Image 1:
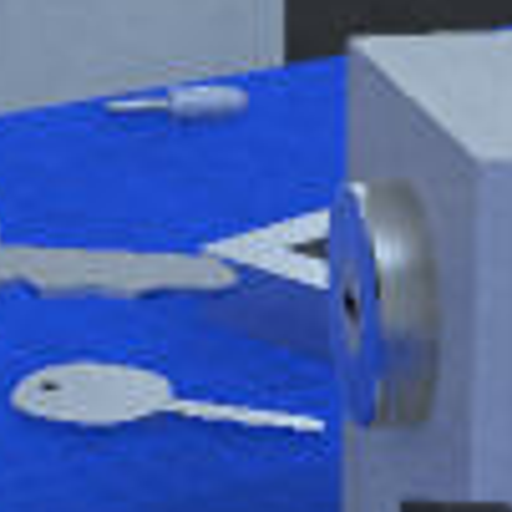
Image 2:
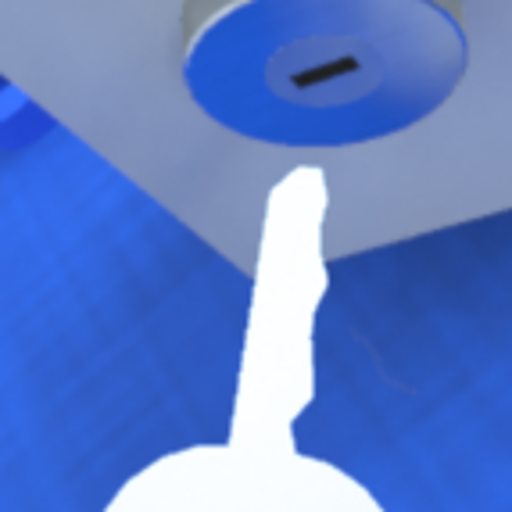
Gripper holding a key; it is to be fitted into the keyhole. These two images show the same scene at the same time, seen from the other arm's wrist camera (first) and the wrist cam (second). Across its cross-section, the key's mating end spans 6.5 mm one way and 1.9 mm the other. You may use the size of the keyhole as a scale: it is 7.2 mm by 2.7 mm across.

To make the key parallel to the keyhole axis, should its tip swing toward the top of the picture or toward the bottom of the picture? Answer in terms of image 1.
Up
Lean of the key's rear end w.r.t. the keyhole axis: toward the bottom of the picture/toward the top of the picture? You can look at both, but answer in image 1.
Up
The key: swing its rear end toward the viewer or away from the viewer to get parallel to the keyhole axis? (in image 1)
Toward
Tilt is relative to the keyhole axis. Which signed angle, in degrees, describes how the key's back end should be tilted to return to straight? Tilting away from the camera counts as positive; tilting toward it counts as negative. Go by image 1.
-10°
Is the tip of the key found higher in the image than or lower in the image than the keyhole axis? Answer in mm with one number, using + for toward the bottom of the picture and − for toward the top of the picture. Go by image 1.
-3.1
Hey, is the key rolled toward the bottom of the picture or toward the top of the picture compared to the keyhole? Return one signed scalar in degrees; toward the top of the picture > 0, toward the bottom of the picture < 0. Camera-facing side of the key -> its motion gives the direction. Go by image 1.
-30
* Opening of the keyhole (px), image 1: [350, 304]
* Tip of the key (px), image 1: [235, 283]
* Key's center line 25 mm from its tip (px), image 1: [28, 272]
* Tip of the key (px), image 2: [309, 174]
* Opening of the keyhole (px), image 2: [325, 71]
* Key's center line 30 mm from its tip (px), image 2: [264, 466]
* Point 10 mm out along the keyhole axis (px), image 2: [330, 153]
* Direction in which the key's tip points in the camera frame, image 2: [0.15, -0.90, 0.41]
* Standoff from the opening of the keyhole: 13.6 mm
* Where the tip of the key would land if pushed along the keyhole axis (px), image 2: [302, 61]
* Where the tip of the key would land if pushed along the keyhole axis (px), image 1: [348, 278]
